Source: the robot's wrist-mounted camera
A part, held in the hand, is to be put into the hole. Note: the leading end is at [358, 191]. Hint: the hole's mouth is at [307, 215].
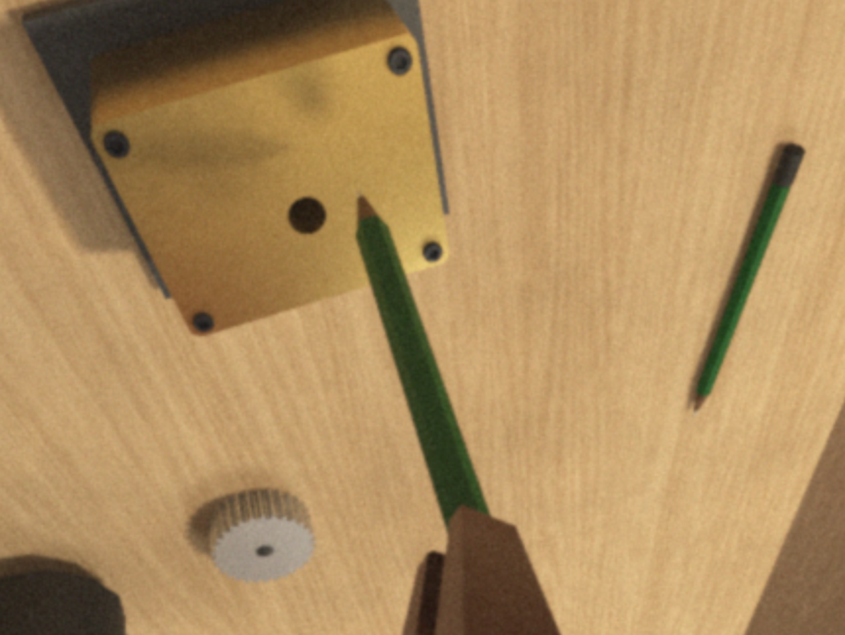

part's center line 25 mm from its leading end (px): [377, 246]
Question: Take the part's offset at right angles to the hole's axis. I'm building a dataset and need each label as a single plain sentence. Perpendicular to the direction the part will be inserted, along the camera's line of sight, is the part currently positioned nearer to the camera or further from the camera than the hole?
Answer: It is positioned nearer to the camera.
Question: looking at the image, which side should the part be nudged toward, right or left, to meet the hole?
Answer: left
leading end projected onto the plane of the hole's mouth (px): [341, 150]
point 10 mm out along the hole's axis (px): [312, 233]
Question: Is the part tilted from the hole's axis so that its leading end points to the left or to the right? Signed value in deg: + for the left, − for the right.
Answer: -3
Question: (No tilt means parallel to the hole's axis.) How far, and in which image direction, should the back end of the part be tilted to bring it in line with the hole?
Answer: 3° to the right
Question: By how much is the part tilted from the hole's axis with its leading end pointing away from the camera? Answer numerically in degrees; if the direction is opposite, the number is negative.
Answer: -3
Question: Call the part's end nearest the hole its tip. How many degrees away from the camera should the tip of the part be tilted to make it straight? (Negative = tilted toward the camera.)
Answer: 3°
